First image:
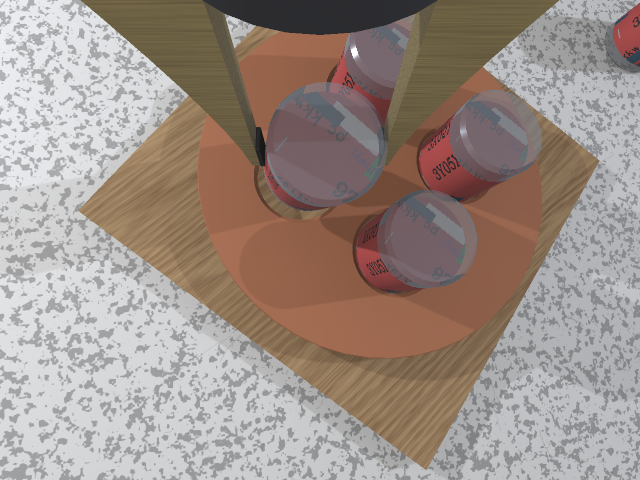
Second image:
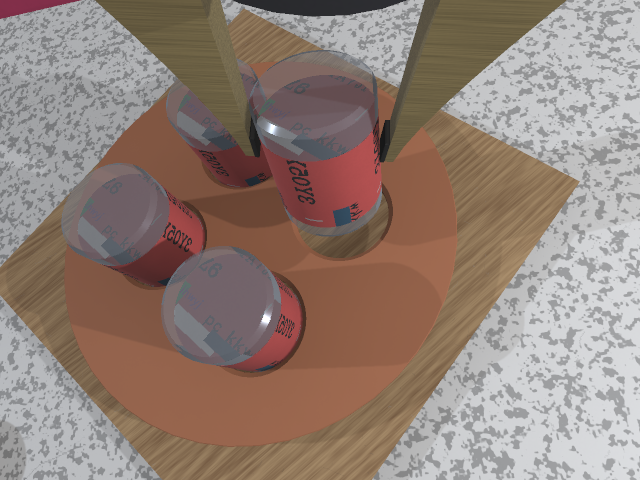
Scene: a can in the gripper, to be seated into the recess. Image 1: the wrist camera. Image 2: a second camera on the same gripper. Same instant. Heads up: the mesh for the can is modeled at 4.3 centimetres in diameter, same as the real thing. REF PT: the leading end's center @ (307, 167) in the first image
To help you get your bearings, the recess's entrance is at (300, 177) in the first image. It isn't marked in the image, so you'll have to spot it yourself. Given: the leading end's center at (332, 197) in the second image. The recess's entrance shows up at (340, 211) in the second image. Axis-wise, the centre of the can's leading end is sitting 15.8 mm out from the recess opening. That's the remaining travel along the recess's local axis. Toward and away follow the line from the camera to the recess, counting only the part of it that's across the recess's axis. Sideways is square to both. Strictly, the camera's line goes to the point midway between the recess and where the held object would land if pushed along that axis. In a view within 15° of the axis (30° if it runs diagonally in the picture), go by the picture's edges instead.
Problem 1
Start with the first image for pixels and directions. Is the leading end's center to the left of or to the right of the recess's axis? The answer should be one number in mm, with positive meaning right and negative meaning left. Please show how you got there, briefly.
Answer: Leading end at (307, 167), recess at (300, 177)
Gap along the axis ≈ 15.8 mm
Pushed straight in, it lands at (303, 177)
Its miss has a component of 2.6 px right
Scale that way ≈ 1.9 px/mm
Offset = 2.6 / 1.9 = 1.4 mm
So: 1.4

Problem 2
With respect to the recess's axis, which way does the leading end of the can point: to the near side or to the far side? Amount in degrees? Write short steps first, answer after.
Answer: Leading end at (307, 167)
50 mm back along its center line: (325, 148)
If it were straight, that would be at (327, 120)
The difference has a component of 25.3 px to the near side
At about 2.47 px/mm, that's 25.3 / 2.47 = 10.2 mm
Its rear end leans asin(10.2 / 50) = 12° that way, so its leading end points to the far side
So: 12° to the far side

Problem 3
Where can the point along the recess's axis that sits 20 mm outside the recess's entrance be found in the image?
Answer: (305, 164)

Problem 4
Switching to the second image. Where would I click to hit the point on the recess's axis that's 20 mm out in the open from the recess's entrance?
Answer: (334, 193)

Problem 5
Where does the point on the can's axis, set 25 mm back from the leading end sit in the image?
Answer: (325, 159)

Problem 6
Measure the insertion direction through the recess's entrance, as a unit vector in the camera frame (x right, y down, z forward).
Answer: [0.18, 0.33, 0.93]

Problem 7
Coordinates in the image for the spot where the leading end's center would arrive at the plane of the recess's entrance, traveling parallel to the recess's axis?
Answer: (337, 212)
